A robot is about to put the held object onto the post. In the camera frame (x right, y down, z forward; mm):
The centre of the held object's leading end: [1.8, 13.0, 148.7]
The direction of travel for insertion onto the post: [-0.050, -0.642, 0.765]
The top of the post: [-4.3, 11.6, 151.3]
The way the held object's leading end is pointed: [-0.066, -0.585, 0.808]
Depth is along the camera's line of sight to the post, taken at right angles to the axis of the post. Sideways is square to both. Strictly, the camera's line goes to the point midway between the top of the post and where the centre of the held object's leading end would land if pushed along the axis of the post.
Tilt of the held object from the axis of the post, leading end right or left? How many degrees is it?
1.1° left
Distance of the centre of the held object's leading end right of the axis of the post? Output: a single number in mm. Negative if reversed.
6.0
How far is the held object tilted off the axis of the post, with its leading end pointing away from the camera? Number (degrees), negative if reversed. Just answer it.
4.1
